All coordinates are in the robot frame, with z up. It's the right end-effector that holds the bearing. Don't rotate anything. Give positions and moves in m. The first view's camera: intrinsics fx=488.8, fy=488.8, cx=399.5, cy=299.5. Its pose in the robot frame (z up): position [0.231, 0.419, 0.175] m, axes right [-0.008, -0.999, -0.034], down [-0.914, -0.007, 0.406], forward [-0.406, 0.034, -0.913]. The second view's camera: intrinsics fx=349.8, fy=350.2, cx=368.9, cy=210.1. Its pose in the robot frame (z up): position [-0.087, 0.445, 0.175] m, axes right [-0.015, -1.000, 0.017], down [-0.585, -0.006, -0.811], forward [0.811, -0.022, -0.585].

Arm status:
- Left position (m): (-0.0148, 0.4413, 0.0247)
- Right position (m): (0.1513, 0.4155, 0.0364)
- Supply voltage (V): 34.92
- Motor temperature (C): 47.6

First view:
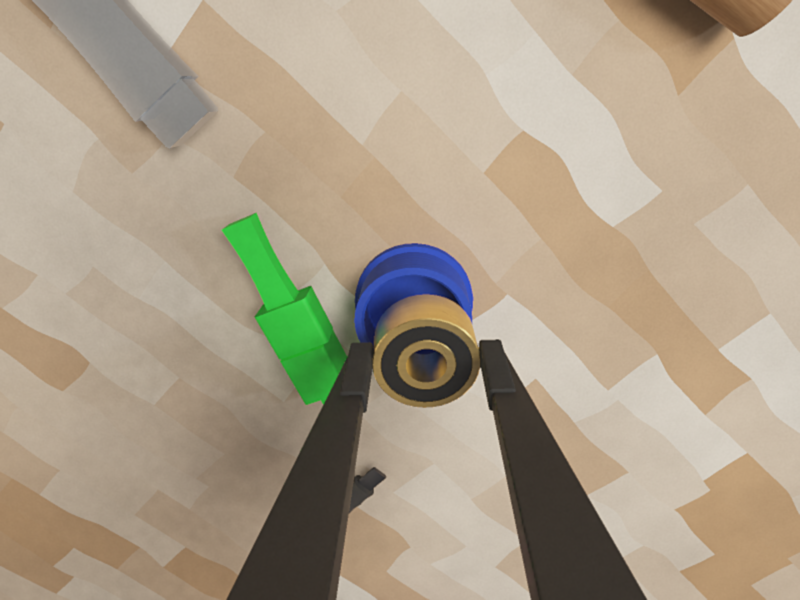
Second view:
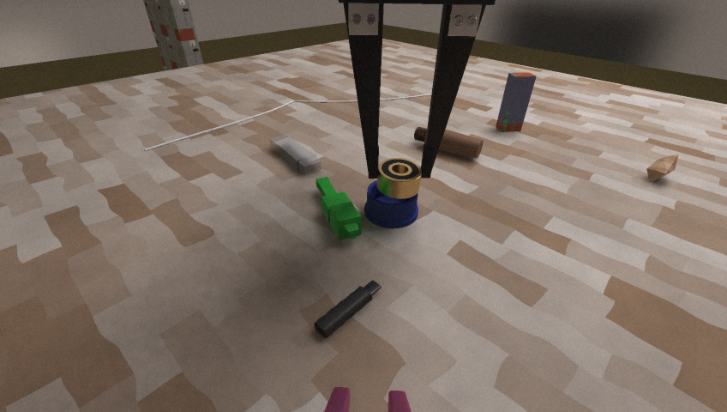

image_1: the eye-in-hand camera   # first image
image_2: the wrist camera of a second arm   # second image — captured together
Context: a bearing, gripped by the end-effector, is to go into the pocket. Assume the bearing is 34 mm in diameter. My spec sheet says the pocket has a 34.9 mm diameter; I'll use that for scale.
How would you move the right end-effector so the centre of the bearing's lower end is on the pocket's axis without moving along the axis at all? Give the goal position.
(0.1540, 0.4193, 0.0364)

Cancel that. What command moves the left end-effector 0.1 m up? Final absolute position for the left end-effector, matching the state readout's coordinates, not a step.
(-0.0148, 0.4413, 0.1247)
